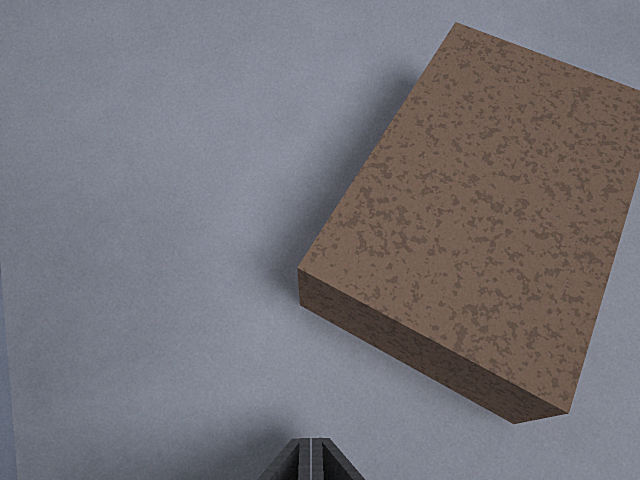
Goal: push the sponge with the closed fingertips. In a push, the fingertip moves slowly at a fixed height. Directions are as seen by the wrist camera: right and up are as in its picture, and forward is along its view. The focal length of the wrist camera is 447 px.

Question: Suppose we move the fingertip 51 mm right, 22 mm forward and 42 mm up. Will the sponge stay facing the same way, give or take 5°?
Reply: No
